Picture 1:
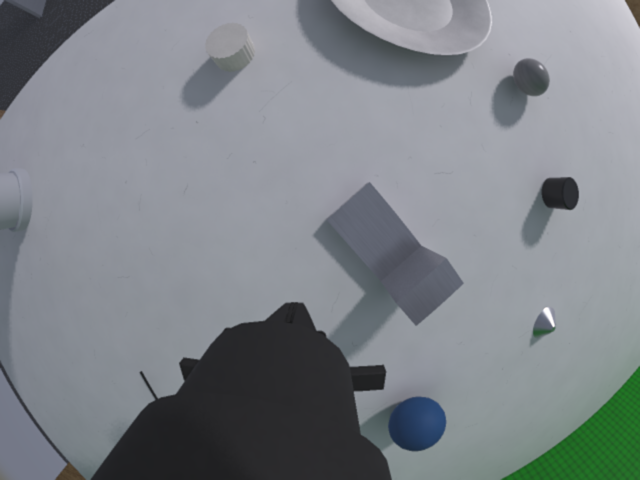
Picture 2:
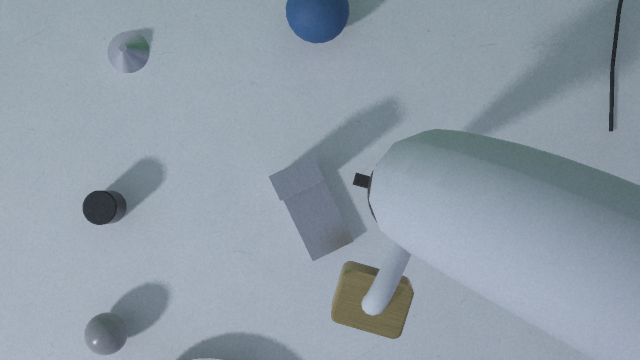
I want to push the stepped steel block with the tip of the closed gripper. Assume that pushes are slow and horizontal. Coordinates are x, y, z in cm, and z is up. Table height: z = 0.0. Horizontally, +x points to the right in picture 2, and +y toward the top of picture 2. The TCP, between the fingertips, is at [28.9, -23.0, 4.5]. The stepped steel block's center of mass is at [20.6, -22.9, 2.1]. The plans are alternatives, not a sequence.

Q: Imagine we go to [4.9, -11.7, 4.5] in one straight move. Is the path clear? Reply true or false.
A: false

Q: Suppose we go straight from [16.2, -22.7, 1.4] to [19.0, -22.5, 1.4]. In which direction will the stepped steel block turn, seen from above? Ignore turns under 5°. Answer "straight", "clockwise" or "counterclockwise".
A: clockwise

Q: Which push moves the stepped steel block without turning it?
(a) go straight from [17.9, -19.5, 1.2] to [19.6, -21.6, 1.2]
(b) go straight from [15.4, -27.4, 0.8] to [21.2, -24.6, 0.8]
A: (a)

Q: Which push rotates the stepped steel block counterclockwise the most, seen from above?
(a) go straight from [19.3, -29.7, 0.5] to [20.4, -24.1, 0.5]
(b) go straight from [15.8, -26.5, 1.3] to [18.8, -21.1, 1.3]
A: (a)
